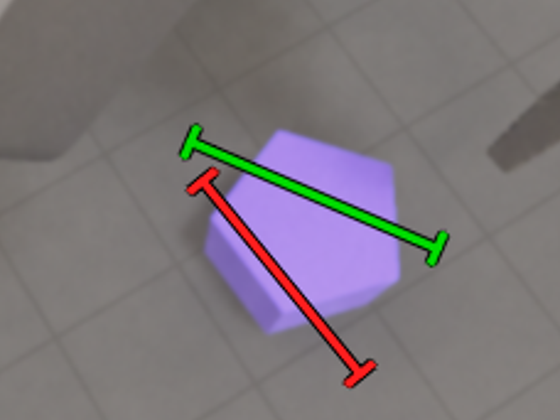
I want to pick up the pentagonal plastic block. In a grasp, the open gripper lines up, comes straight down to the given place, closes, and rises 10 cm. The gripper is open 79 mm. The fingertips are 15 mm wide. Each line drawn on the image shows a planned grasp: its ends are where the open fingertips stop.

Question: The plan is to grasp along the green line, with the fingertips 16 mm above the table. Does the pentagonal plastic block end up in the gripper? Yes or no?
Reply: Yes
